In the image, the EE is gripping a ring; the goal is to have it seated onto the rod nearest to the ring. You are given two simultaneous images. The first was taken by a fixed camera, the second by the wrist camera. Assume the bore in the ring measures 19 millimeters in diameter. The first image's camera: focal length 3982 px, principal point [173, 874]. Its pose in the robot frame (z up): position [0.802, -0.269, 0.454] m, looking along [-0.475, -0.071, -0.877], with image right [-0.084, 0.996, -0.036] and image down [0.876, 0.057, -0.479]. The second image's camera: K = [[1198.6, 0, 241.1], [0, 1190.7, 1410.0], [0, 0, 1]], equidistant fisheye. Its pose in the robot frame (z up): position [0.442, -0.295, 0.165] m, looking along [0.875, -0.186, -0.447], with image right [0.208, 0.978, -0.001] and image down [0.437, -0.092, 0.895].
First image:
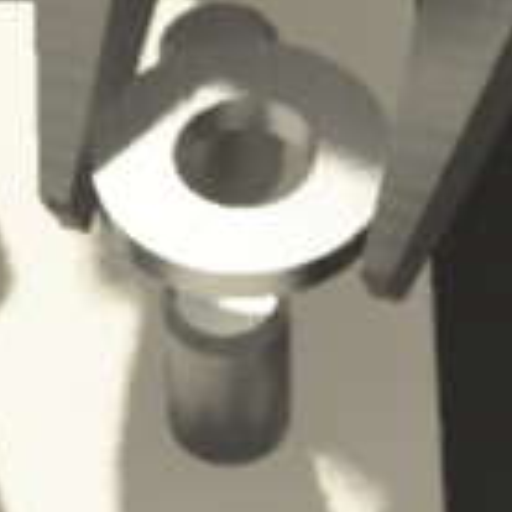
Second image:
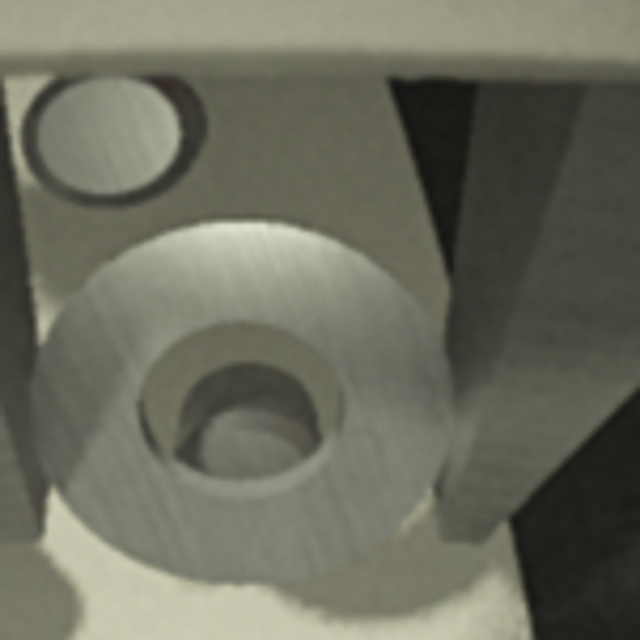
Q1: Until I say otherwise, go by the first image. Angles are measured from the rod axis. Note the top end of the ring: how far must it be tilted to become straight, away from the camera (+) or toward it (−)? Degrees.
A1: -2°
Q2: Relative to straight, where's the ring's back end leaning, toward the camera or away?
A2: It's leaning away from the camera.
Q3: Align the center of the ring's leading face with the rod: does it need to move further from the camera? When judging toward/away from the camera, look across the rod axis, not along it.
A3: no
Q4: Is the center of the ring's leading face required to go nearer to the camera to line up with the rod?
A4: yes
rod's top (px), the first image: [224, 295]
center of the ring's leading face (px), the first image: [244, 184]
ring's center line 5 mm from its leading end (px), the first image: [243, 159]
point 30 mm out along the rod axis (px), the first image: [219, 148]
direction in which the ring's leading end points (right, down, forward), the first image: [0.03, 0.51, 0.86]
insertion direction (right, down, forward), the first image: [0.04, 0.48, 0.88]
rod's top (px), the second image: [249, 484]
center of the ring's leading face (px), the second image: [241, 397]
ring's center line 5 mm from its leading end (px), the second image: [241, 408]
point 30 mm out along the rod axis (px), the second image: [251, 586]
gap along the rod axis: 7.5 mm
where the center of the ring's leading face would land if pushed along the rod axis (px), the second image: [241, 381]
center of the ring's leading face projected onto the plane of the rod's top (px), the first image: [245, 220]
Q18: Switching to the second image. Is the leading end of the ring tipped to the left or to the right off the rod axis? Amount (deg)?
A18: 0 deg
